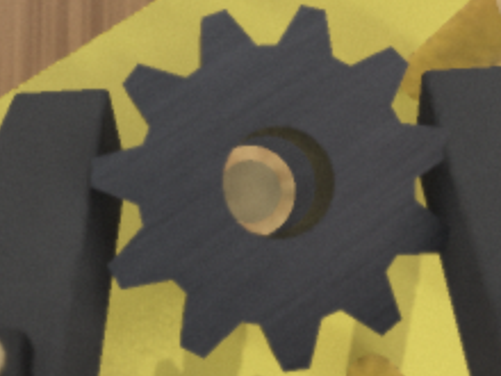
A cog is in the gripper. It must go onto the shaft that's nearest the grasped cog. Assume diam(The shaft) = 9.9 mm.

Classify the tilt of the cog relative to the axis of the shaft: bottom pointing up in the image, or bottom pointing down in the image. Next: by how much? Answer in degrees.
0 degrees
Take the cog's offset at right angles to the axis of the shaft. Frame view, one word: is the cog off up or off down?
up
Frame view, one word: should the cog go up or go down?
down
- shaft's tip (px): (249, 191)
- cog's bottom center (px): (267, 184)
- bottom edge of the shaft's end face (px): (249, 223)
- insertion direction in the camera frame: [-0.07, 0.13, 0.99]
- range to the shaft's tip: 8.5 cm
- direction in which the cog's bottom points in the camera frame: [-0.14, 0.13, 0.98]
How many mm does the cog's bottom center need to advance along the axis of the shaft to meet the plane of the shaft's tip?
Unclear when looking along the axis: probably 0 to 6 mm. A side view would settle it.
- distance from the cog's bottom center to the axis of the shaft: 1.9 mm
